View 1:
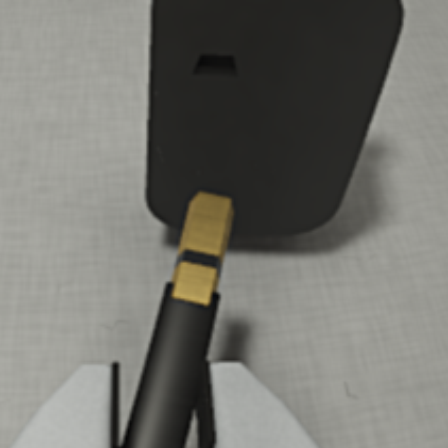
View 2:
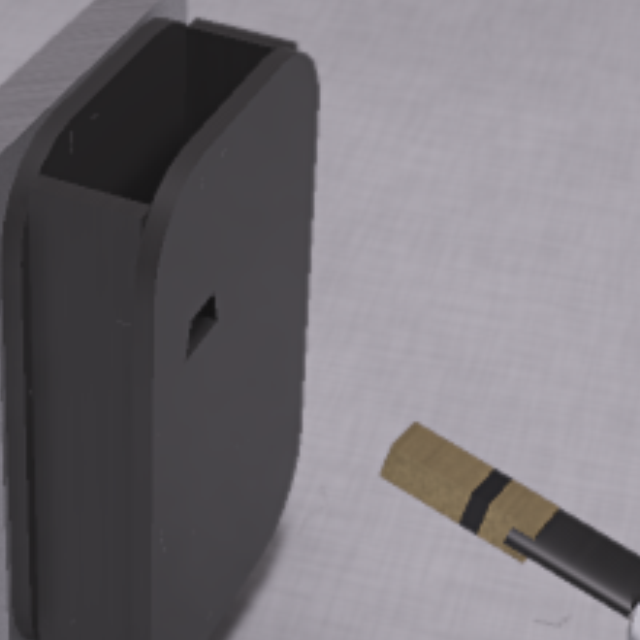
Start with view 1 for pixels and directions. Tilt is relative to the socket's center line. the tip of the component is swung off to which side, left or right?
right
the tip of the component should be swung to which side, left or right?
left
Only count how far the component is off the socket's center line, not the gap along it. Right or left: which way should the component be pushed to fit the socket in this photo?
It should be pushed to the right.
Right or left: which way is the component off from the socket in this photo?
It's off to the left.
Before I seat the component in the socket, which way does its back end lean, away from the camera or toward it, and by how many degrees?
Away from the camera, by 8.2 degrees.
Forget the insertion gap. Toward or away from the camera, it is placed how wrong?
Too far away from the camera
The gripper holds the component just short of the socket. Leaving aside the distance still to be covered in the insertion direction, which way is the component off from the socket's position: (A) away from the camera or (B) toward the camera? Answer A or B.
A
